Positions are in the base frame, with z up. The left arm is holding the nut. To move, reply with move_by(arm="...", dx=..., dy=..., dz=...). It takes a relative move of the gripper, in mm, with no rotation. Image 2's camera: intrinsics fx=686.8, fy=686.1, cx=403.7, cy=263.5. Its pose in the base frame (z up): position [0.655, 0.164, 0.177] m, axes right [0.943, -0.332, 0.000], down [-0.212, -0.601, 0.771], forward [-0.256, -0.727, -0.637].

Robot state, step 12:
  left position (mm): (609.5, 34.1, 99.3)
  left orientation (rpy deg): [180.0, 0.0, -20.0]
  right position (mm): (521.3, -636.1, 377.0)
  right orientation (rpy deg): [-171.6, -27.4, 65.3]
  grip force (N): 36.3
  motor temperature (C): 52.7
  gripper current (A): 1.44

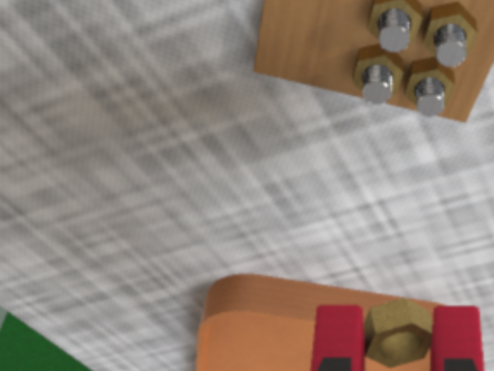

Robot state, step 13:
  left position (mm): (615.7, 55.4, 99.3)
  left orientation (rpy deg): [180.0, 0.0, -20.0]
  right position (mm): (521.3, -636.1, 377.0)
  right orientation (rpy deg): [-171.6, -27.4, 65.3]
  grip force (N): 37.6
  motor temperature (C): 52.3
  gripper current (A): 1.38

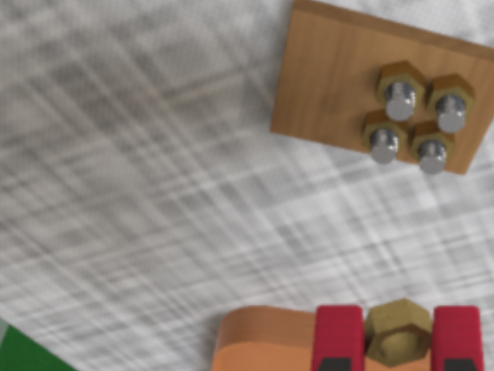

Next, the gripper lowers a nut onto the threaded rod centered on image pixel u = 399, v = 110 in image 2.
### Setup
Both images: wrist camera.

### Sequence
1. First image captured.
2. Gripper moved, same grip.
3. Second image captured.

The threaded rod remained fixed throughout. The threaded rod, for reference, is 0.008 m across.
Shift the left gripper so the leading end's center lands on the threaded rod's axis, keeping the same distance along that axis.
move_by(arm="left", dx=-0.5, dy=-3.6, dz=0.0)

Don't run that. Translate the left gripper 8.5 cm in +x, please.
move_by(arm="left", dx=85.0, dy=0.0, dz=0.0)

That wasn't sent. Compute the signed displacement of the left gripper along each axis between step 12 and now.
(6.2, 21.3, 0.0)
